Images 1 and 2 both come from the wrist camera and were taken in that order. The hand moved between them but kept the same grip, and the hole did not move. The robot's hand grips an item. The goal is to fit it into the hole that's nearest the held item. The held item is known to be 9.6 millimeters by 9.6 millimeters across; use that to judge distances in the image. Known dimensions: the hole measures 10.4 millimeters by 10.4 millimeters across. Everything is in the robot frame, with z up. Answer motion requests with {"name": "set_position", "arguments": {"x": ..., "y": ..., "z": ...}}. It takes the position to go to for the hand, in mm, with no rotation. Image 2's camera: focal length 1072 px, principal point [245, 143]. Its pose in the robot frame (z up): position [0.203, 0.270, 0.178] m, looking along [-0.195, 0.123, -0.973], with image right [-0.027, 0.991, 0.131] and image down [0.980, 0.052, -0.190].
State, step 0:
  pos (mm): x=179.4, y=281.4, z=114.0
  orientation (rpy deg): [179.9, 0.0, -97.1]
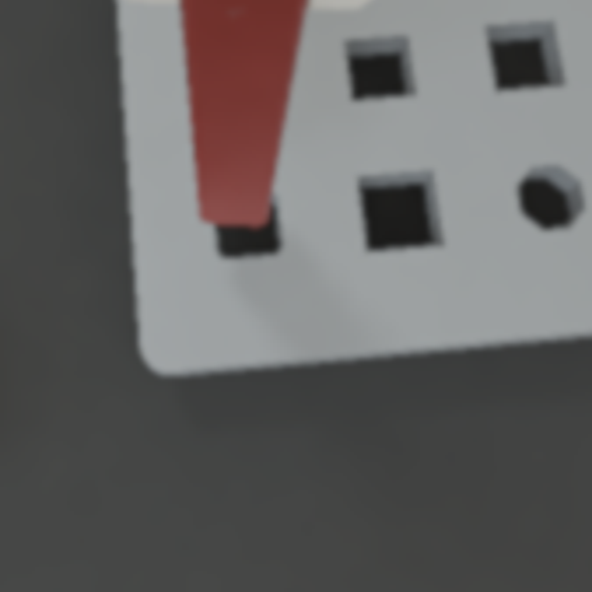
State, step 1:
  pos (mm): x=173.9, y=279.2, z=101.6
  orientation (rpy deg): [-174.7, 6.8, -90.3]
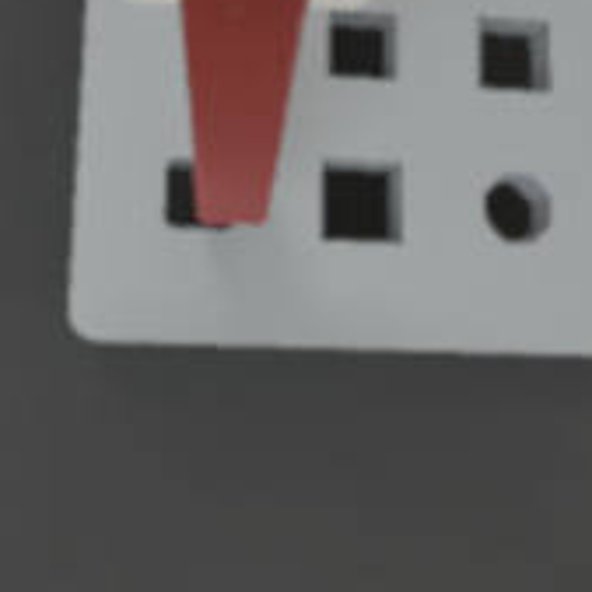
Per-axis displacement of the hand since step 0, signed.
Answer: x=-5.5, y=-2.2, z=-12.4
